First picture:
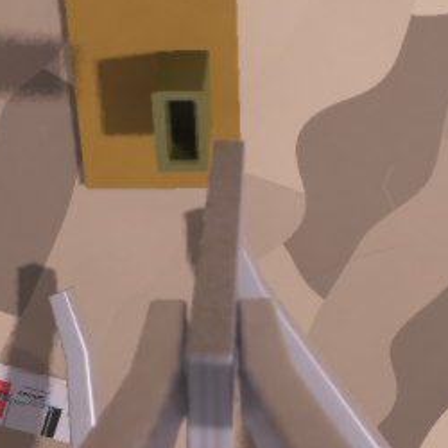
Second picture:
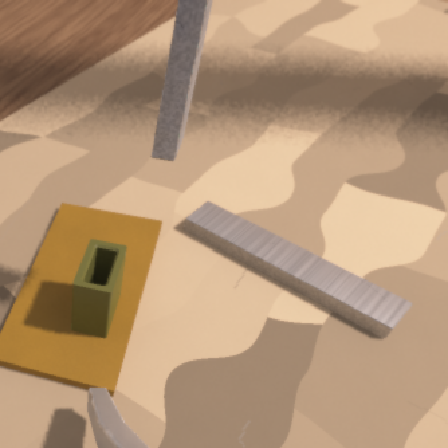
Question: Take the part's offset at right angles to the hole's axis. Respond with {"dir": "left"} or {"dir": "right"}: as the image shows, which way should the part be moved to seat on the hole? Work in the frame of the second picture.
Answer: {"dir": "left"}
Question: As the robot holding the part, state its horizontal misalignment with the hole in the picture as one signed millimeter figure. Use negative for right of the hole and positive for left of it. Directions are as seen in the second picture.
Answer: -15 mm
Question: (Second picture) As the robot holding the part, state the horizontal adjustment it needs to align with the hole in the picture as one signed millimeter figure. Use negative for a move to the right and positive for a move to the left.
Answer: +15 mm
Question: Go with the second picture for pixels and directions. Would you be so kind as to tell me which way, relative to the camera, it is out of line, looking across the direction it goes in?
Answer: Away from the camera
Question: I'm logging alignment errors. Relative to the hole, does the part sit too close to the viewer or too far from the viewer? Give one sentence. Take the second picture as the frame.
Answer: It sits too far from the viewer.
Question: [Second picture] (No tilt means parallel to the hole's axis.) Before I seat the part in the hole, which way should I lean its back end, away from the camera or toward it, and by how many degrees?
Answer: Toward the camera, by 9 degrees.
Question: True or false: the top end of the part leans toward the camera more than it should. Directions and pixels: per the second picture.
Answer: False
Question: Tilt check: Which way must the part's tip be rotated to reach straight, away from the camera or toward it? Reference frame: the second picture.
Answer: The tip must be rotated 9° away from the camera.
